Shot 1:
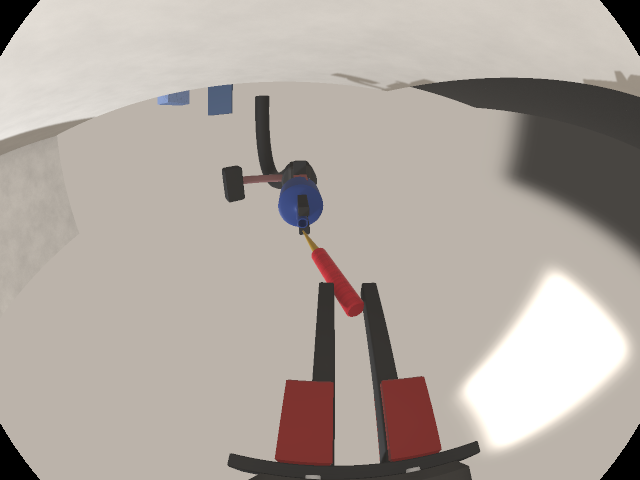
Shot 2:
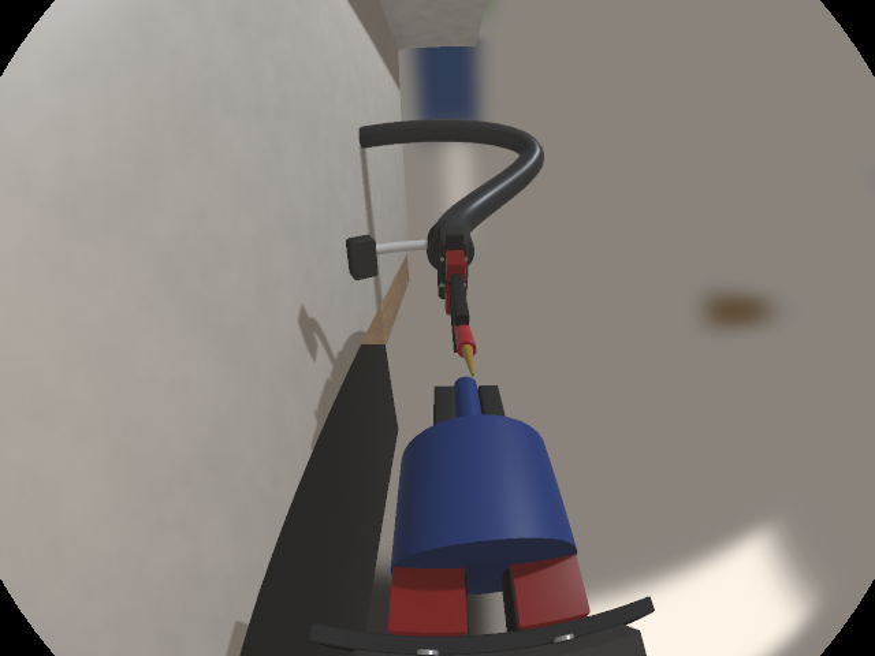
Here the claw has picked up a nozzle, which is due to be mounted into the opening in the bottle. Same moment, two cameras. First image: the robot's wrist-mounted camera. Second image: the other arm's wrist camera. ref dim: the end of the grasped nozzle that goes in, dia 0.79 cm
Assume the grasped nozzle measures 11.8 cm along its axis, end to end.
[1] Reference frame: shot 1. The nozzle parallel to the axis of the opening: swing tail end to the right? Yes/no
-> No

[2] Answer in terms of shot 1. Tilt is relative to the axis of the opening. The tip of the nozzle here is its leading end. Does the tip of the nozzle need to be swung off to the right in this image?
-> Yes.

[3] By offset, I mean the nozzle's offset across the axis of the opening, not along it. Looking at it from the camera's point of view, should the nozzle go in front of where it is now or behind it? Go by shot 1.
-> front

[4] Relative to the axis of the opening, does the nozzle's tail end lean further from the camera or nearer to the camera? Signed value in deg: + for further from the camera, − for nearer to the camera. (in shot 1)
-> 2
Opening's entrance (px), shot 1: (302, 223)
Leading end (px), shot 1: (303, 230)
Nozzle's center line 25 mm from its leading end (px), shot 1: (310, 242)
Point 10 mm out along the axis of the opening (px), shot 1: (303, 227)
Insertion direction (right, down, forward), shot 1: [-0.11, -0.47, 0.87]
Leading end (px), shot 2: (472, 375)
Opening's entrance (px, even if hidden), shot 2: (465, 385)
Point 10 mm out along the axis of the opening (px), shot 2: (464, 374)
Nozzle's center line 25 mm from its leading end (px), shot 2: (469, 360)
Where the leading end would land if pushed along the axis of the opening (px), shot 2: (474, 385)
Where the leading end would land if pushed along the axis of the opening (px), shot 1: (302, 227)
